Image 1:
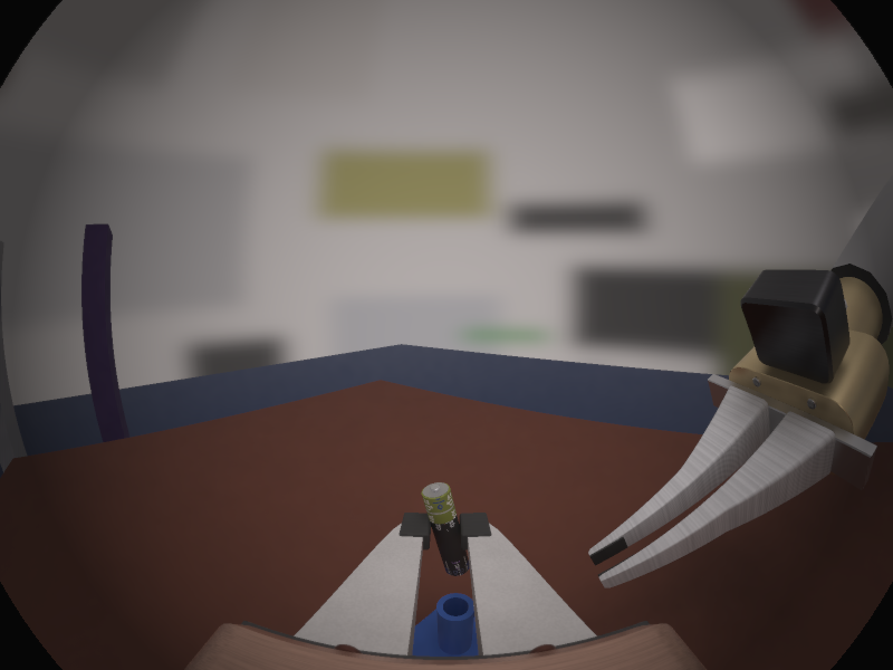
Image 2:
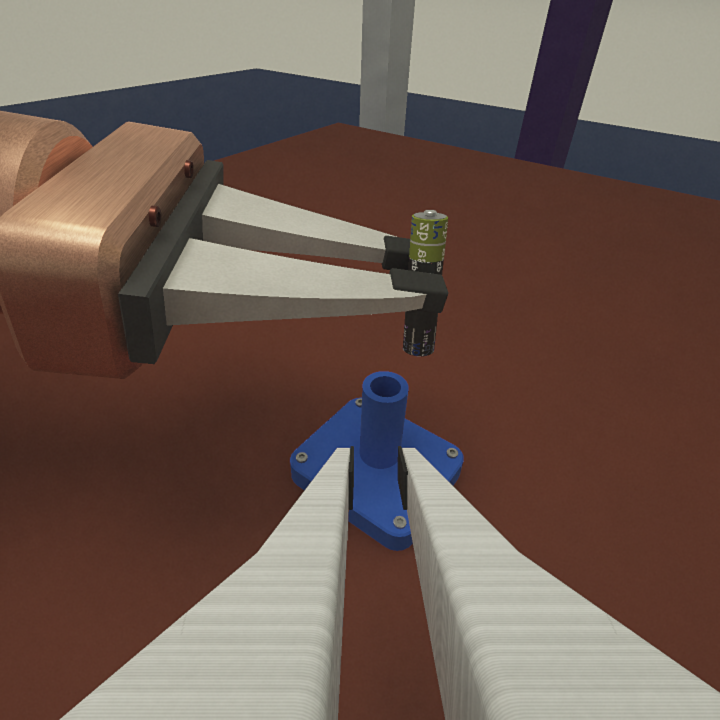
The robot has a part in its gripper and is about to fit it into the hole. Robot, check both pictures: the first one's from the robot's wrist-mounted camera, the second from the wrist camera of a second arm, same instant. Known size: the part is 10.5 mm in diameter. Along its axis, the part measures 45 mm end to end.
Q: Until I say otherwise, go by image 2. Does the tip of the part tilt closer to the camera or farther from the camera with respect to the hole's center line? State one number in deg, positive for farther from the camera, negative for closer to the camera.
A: -11
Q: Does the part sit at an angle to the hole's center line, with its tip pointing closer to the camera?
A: yes
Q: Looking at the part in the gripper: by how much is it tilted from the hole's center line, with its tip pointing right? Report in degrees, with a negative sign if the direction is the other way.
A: 2
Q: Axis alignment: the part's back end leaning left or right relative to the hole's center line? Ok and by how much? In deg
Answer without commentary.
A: 2° left
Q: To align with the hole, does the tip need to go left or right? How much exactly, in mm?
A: 10 mm left
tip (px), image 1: (457, 567)
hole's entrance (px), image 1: (455, 606)
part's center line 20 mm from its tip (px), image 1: (448, 536)
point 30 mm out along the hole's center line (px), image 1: (456, 565)
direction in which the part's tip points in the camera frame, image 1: [0.20, 0.97, 0.11]
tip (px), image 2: (418, 349)
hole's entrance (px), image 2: (385, 386)
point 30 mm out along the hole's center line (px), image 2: (391, 317)
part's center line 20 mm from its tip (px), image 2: (423, 293)
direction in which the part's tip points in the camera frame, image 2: [-0.02, 0.88, 0.47]
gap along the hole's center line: 17 mm
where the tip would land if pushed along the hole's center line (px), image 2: (413, 387)
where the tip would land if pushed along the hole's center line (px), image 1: (457, 590)
